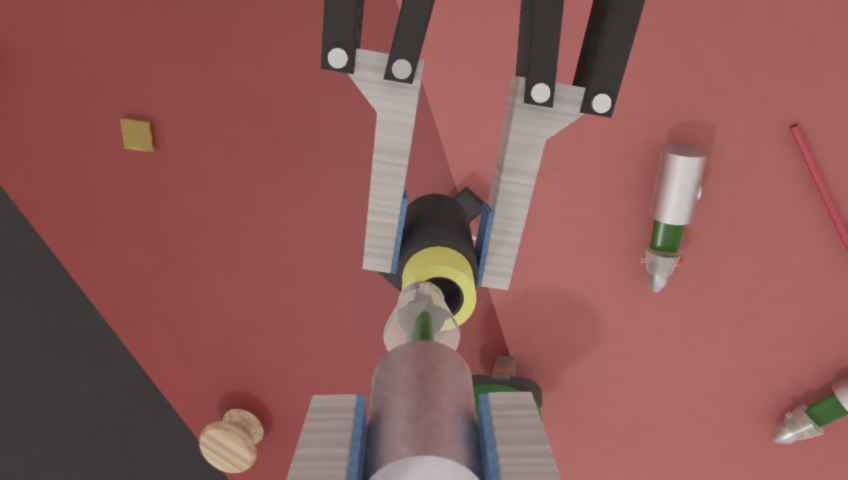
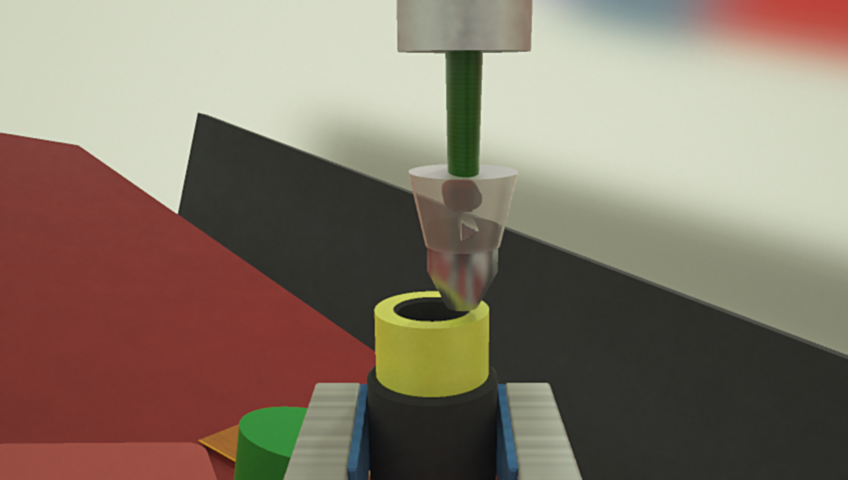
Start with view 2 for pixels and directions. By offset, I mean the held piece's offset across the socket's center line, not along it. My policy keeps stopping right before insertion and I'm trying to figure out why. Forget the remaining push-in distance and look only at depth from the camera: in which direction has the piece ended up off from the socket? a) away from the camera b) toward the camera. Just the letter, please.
b
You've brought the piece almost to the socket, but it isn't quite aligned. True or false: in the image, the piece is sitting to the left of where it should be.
False
